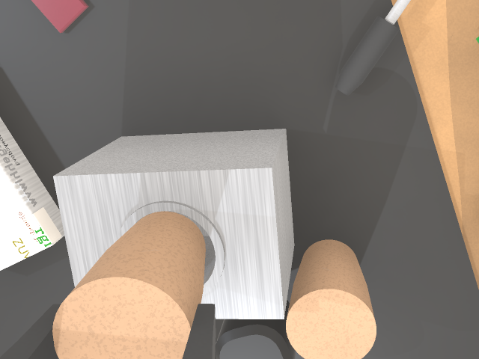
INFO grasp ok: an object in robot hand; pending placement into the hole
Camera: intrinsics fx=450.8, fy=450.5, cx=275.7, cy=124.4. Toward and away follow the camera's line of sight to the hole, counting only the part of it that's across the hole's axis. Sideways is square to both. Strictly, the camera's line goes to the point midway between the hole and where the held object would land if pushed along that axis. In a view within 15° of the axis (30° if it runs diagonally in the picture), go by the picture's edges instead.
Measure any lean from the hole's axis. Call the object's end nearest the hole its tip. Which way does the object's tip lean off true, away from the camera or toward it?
Away

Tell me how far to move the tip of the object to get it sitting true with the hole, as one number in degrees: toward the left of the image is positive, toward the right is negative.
-5°

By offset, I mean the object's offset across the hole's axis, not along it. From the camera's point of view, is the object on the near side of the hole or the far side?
The near side.

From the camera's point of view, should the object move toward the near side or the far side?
Toward the far side.

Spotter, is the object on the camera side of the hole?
Yes
